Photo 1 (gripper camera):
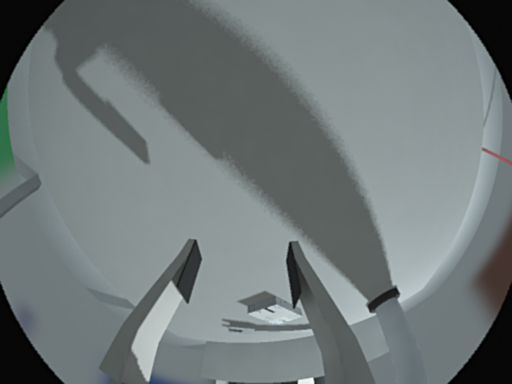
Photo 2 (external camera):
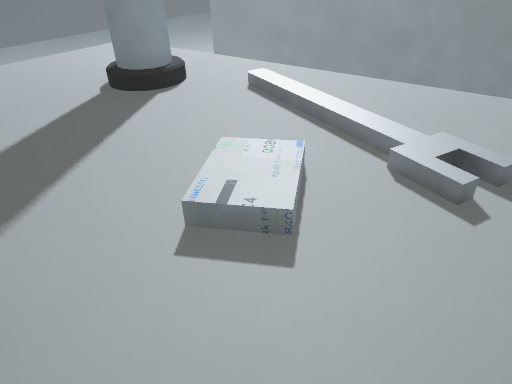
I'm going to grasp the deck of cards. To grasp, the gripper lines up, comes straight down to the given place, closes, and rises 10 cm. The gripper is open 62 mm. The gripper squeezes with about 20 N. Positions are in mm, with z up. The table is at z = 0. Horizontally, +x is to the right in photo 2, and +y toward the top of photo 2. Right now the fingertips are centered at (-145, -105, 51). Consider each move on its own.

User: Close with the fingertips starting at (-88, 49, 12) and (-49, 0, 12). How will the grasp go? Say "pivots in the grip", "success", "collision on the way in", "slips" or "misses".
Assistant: misses

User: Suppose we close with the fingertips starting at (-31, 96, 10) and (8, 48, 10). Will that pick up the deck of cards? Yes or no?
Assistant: No

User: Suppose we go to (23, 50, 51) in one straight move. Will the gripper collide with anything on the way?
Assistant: No
